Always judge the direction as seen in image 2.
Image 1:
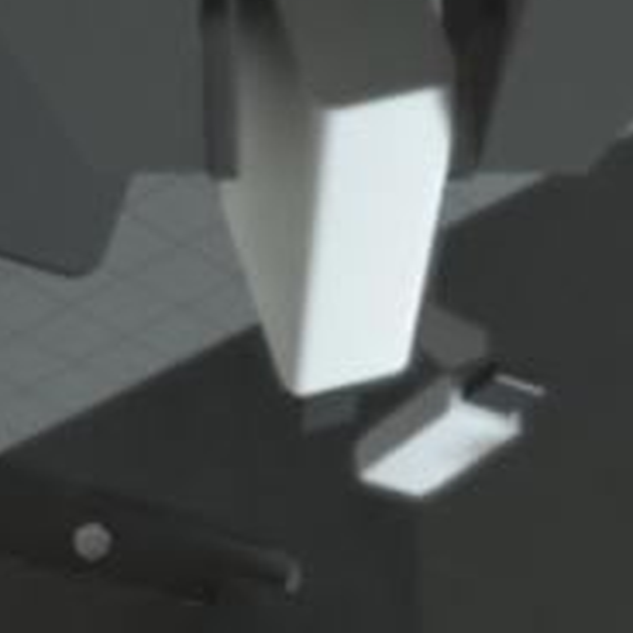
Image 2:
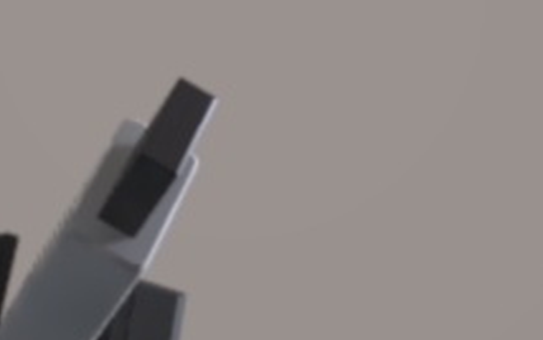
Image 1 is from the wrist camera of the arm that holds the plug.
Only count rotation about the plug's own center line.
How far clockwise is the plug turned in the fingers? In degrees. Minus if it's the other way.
17
